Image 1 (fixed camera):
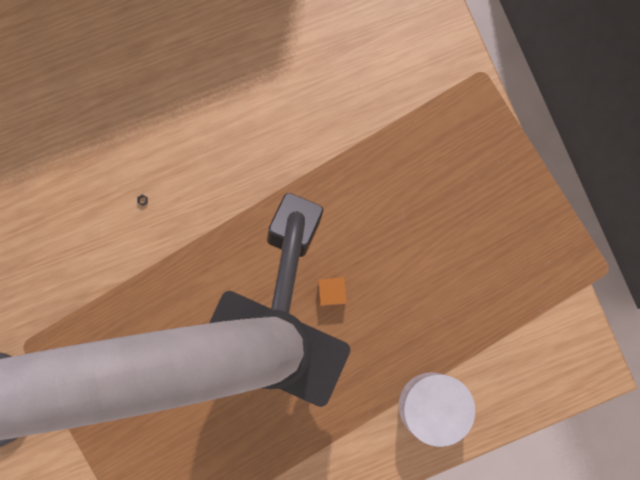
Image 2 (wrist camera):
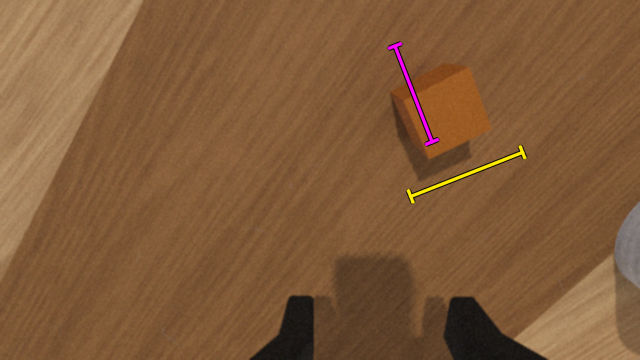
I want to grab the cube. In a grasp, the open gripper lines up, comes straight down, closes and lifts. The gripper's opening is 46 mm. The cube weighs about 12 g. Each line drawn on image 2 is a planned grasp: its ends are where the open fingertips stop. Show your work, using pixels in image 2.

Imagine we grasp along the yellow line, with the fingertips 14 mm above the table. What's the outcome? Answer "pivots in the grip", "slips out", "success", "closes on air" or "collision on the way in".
Open fingertips: (410, 196) and (522, 152)
Way in: clear.
Between the pads: nothing. They close 7 mm to the side of it.
Answer: closes on air
